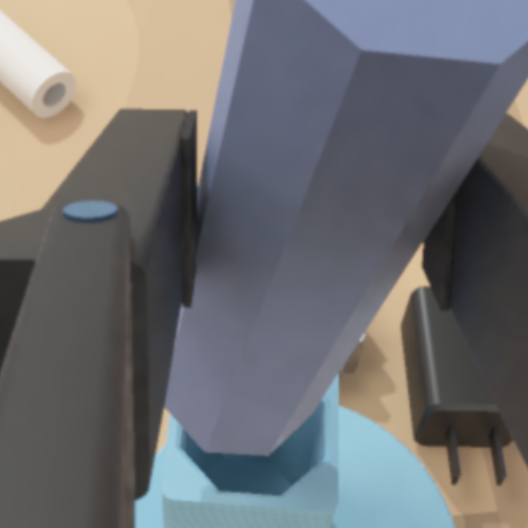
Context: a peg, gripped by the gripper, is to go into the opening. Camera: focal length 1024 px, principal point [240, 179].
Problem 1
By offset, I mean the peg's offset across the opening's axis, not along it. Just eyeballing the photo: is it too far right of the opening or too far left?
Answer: It's too far left.
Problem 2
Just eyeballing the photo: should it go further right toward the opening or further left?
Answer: It should go further right.
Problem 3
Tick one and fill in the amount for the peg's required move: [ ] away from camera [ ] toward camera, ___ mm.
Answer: Toward camera, 1 mm
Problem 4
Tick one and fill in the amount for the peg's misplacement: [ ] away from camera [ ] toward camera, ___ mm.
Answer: Away from camera, 1 mm
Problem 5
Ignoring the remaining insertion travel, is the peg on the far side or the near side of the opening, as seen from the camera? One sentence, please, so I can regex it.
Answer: It is on the far side.
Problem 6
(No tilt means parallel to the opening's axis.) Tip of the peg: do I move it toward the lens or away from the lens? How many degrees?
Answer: Toward the lens, 8°
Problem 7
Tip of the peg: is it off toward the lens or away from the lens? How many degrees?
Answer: Away from the lens, 8°
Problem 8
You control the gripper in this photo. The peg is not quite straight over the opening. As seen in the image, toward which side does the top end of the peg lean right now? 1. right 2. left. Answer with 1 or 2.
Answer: 1
